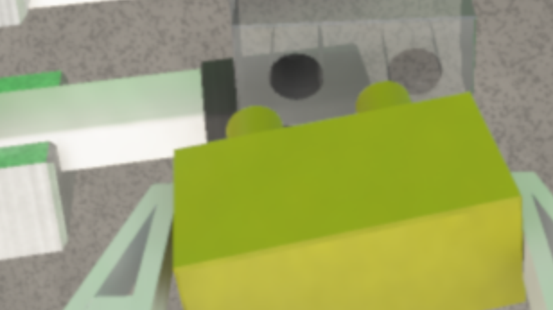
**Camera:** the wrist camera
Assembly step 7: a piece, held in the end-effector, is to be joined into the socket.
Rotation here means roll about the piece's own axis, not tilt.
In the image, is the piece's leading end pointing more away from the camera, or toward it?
away

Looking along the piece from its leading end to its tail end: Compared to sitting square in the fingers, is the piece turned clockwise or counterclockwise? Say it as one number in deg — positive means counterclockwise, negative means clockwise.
-5

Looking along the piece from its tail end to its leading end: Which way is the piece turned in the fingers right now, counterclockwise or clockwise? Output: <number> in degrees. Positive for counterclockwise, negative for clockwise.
+5

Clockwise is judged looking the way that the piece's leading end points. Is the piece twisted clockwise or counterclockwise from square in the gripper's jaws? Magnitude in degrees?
5 degrees counterclockwise

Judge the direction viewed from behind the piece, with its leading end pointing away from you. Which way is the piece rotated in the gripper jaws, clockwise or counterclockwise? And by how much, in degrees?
5 degrees counterclockwise
